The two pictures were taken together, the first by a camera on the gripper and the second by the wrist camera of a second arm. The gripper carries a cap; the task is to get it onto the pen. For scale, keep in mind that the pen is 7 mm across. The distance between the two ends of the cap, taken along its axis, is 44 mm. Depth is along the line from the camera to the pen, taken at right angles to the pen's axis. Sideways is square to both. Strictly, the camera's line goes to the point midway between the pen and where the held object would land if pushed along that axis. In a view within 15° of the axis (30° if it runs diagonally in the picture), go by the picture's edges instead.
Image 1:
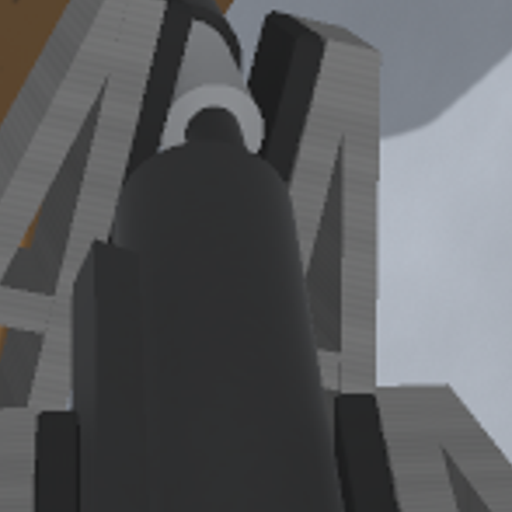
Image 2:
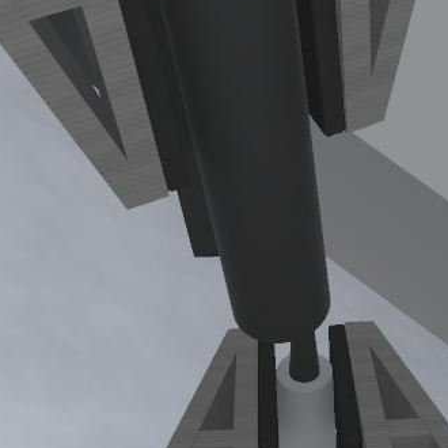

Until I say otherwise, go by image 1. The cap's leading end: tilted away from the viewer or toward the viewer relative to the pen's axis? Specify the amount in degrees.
toward, 4°
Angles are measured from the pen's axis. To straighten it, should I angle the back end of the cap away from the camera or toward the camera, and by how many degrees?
Toward the camera, 4 degrees
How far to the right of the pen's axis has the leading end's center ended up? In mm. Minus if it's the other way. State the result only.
-2.7
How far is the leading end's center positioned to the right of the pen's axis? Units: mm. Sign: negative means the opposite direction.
-2.7
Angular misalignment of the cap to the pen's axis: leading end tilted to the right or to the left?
right
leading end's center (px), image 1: [203, 217]
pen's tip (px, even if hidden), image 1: [238, 182]
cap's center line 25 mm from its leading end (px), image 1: [228, 484]
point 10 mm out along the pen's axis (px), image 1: [272, 249]
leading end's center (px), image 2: [281, 305]
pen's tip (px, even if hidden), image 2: [302, 314]
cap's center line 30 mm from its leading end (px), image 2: [240, 69]
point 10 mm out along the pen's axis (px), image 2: [299, 239]
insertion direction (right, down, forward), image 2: [0.03, 0.85, 0.53]
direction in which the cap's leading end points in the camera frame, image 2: [0.10, 0.74, 0.66]
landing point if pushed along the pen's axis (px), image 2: [282, 325]
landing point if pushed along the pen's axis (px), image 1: [195, 199]
